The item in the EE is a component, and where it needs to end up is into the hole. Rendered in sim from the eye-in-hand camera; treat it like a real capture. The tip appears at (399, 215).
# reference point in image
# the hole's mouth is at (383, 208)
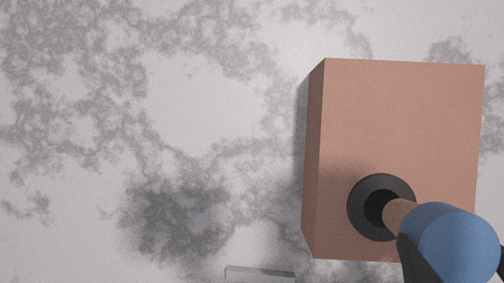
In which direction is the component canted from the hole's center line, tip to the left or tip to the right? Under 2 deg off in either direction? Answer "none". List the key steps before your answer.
Tip at (399, 215)
30 mm back along its center line: (435, 237)
If it were straight, that would be at (435, 237)
The difference has a component of 0.4 px to the left
At about 3.04 px/mm, that's 0.4 / 3.04 = 0.1 mm
Its rear end leans asin(0.1 / 30) = 0° that way
Answer: none
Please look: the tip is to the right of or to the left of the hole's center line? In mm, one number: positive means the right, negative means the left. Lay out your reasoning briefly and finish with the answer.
Tip at (399, 215), hole at (383, 208)
Gap along the axis ≈ 11.3 mm
Pushed straight in, it lands at (389, 208)
Its miss has a component of 6.0 px to the right
Scale that way ≈ 2.25 px/mm
Offset = 6.0 / 2.25 = 2.7 mm
Answer: +2.7
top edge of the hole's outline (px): (383, 188)
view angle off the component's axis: 25 deg
